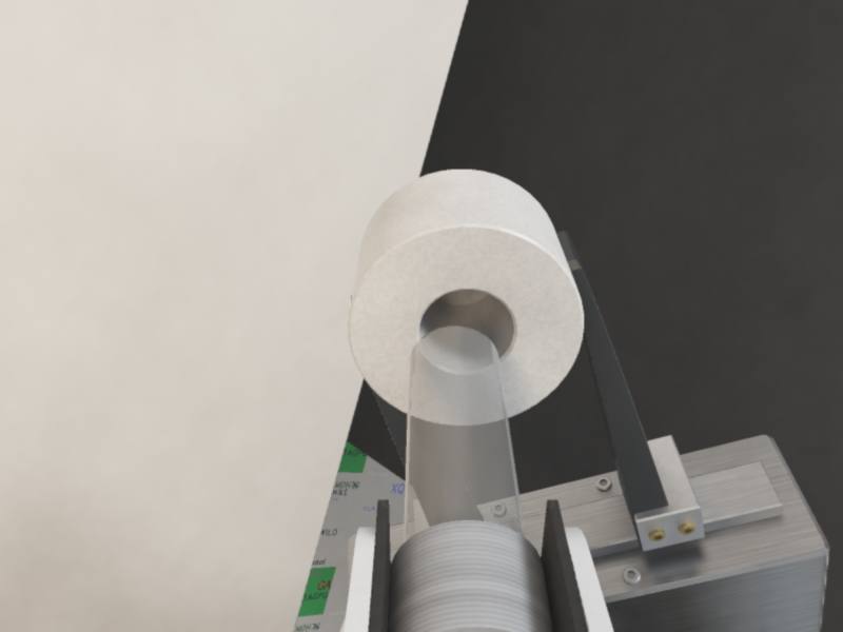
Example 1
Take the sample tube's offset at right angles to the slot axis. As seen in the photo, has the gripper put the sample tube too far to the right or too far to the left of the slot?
It has put it too far to the left.

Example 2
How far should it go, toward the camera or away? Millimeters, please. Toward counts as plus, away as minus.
+0.9 mm

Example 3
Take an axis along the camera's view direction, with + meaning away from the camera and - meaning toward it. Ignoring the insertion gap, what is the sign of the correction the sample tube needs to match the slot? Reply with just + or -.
-

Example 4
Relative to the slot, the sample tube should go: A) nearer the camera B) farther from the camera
A

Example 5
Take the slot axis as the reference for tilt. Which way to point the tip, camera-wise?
Away from the camera.
